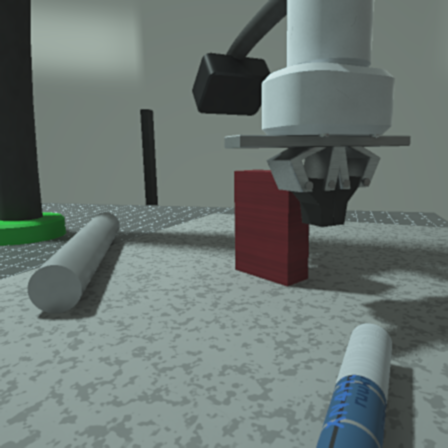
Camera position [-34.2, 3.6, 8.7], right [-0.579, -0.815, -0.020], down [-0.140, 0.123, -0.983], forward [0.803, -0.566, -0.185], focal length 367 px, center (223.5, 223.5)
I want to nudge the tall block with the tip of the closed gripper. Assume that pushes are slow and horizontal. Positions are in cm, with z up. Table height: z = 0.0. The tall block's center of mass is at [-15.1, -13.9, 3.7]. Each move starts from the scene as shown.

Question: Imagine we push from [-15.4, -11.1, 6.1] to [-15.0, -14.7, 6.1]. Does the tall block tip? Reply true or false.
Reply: true

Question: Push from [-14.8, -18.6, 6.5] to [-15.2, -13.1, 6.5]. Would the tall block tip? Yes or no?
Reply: Yes
